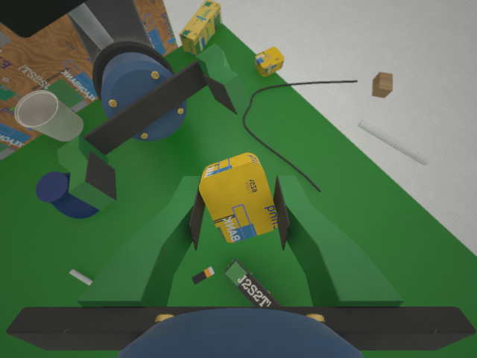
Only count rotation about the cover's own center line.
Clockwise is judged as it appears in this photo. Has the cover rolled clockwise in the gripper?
No

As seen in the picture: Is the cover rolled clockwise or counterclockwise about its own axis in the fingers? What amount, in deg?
Counterclockwise, 18 deg

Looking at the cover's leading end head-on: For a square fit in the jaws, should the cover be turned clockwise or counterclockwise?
Counterclockwise

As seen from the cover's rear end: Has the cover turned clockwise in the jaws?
No
